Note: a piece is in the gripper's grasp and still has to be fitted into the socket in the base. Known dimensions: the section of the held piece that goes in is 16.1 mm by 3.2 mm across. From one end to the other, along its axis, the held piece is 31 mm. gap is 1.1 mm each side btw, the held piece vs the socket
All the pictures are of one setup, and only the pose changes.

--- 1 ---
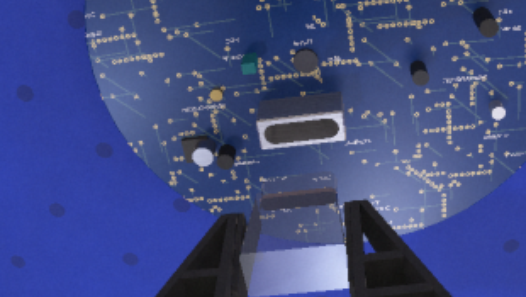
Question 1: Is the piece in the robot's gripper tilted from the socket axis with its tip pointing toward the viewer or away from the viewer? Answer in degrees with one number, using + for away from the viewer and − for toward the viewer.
0
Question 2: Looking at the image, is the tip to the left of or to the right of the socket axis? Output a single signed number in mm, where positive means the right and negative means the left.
0.0
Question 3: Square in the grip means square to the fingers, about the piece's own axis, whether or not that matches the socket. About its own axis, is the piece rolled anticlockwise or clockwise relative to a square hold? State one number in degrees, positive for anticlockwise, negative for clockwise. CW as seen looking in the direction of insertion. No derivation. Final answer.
0
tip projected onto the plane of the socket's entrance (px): (301, 131)
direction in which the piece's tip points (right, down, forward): [0.00, -0.58, 0.82]

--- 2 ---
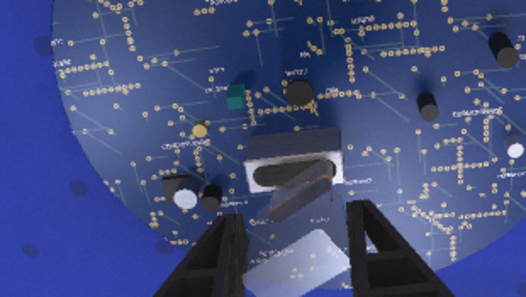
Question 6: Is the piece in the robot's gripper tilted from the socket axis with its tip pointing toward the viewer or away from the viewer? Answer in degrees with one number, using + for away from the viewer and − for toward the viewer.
0
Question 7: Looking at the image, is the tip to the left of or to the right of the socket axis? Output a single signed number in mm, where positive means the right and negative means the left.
1.6
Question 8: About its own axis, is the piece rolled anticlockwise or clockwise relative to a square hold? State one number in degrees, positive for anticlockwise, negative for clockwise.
31
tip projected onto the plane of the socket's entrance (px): (301, 179)
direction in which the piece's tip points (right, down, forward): [0.02, -0.58, 0.82]

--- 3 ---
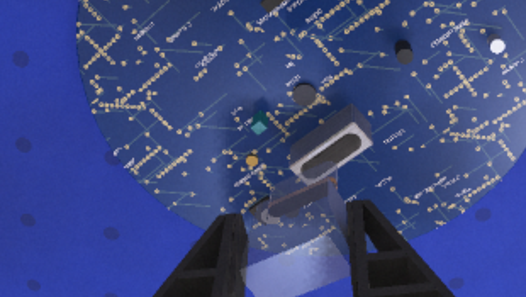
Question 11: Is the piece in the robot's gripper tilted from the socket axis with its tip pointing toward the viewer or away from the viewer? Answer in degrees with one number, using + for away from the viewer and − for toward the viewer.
-2
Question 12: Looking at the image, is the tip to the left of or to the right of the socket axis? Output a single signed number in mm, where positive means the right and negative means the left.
-6.2
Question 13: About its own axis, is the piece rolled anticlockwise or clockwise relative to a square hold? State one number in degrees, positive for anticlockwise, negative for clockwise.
22
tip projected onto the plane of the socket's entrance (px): (305, 121)
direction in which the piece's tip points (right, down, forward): [0.04, -0.60, 0.80]
